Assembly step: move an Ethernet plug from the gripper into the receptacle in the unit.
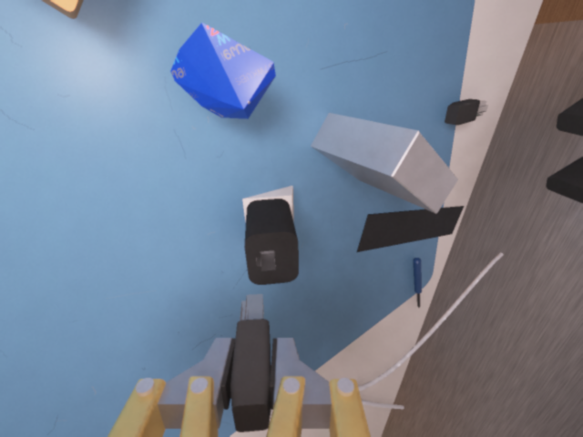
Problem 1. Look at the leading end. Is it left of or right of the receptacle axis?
Left

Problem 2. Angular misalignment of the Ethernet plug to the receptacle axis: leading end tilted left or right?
Right

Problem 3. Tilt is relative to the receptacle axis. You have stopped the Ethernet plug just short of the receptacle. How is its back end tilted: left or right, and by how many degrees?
Left, 2°

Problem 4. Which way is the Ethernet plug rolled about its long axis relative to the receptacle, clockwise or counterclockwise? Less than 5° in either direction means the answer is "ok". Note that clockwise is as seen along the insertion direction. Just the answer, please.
ok

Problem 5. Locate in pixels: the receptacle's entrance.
[267, 261]

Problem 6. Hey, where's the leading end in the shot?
[255, 304]

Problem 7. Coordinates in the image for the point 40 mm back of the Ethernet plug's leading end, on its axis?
[251, 405]

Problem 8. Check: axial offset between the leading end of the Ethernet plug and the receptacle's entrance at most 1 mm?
No

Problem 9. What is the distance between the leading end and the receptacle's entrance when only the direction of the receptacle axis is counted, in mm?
28.7 mm

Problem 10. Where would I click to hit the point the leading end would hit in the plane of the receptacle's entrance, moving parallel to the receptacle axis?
[255, 261]
